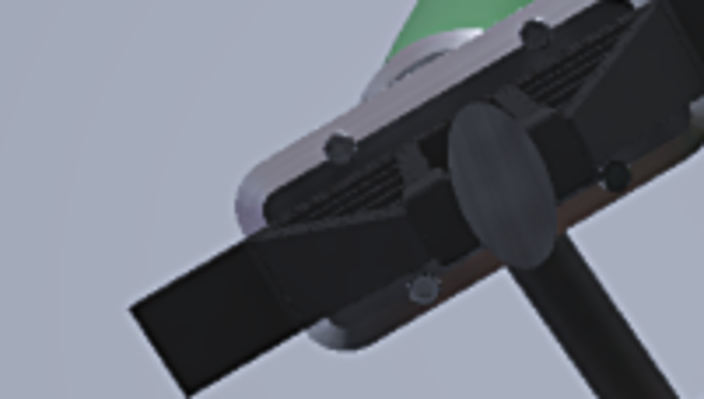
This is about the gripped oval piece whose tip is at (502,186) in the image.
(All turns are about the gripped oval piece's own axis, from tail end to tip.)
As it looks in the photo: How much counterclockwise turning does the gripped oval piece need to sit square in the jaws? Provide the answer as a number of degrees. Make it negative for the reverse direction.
8
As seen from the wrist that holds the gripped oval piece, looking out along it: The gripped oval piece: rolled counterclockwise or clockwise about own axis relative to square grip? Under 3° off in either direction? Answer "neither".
counterclockwise
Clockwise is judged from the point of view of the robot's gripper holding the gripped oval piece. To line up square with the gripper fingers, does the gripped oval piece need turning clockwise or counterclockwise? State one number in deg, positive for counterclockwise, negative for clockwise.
-8
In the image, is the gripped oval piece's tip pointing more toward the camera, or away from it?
toward
